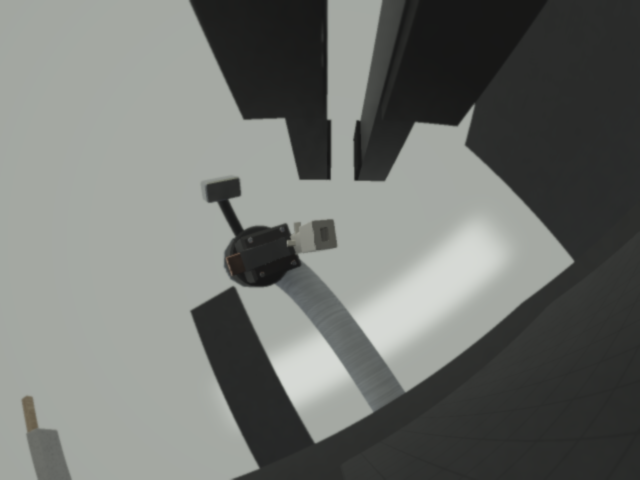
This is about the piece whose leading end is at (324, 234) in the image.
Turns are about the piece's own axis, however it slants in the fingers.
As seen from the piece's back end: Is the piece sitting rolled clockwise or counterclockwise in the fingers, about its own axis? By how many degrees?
counterclockwise, 12.2 degrees
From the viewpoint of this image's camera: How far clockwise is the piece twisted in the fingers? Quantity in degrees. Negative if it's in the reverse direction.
12.2
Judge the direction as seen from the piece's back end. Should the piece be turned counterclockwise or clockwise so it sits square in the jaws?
clockwise
